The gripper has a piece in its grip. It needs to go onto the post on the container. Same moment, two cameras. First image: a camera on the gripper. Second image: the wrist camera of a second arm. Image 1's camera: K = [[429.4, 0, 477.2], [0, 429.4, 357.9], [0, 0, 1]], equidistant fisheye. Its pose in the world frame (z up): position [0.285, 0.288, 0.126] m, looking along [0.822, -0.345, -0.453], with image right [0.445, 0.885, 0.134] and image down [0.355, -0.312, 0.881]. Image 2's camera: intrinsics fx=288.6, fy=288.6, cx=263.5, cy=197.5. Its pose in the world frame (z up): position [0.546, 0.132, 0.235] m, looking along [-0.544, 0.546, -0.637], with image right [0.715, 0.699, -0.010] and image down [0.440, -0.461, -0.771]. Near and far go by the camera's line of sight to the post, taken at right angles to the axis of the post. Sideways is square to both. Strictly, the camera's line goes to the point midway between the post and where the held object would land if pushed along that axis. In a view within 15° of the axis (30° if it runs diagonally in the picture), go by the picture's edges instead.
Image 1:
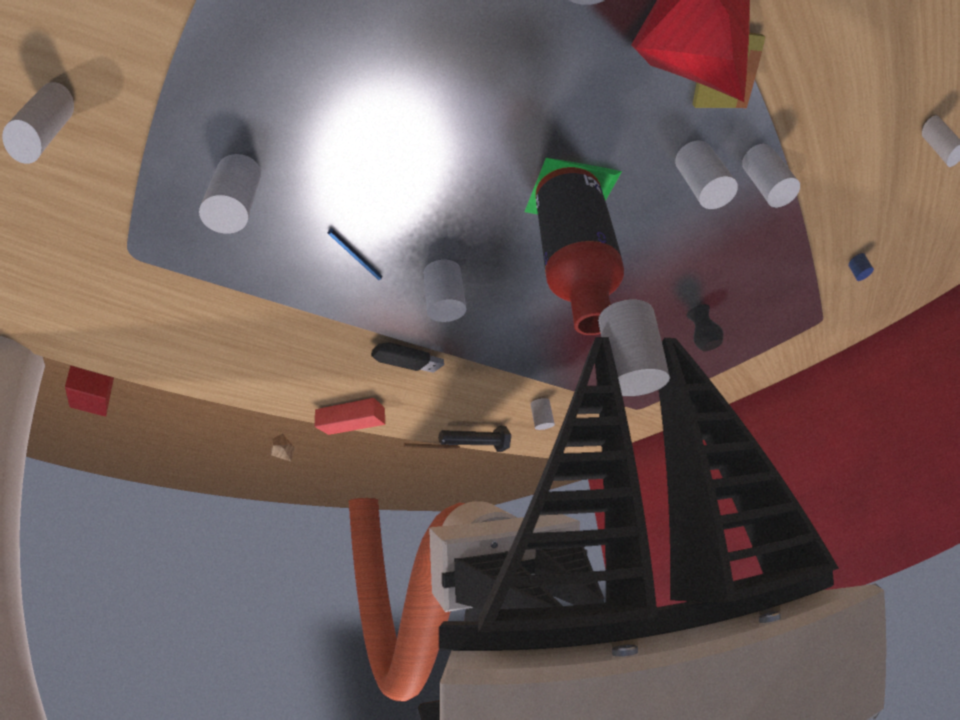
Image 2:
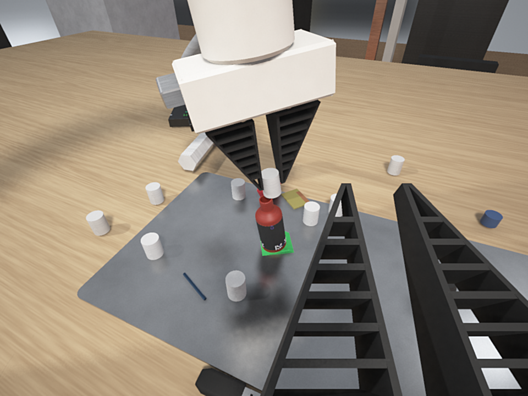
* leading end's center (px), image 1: [626, 315]
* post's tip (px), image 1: [594, 324]
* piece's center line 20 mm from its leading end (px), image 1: [638, 375]
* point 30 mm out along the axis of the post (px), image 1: [607, 416]
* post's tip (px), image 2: [265, 199]
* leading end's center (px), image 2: [272, 192]
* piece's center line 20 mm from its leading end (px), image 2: [269, 175]
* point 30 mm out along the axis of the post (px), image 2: [260, 172]
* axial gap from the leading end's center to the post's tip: 0.1 mm
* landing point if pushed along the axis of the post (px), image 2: [272, 192]
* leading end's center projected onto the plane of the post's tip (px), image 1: [626, 315]
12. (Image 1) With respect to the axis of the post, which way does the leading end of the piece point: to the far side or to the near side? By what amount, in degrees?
0.0 degrees
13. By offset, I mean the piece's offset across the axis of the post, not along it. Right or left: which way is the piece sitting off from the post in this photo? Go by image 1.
right
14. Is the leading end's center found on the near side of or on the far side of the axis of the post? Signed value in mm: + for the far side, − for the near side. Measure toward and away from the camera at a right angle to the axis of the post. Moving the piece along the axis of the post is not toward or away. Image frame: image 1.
-1.9
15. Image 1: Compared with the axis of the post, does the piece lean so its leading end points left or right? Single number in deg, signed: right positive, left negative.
0.0
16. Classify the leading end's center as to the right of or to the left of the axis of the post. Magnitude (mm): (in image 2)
right, 7.3 mm
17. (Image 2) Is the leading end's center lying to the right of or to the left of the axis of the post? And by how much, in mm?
right, 7.3 mm
